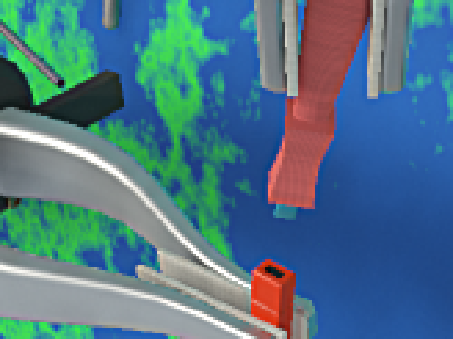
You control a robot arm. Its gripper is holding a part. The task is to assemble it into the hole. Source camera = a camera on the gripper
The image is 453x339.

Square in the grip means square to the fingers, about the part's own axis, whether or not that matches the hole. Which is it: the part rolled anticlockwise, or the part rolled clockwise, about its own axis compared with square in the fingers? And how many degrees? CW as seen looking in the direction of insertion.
Hard to tell from this view: somewhere between 13° clockwise and 37° anticlockwise. I'd look again from closer, or from another side.
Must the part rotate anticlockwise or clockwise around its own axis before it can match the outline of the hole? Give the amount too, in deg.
Hard to tell from this view: probably between 52° clockwise and 2° clockwise. I'd look again from closer, or from another side.
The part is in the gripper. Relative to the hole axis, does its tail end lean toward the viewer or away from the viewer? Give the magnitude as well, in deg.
Toward, 5°
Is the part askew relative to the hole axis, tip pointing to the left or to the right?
Left
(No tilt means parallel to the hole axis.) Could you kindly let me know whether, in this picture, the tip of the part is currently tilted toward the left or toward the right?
The tip is tilted toward the left.
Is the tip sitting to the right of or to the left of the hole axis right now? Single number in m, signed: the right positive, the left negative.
0.001
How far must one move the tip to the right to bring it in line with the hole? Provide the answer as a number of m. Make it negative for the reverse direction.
-0.001
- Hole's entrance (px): (274, 271)
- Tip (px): (285, 215)
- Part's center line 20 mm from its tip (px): (306, 131)
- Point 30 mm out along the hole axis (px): (282, 143)
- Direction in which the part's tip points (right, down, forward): [-0.23, 0.66, 0.72]
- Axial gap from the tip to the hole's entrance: 0.014 m
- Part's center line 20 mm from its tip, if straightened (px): (291, 123)
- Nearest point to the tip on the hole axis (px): (277, 214)
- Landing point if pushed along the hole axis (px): (281, 272)
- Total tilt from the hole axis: 9°
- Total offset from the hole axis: 0.001 m
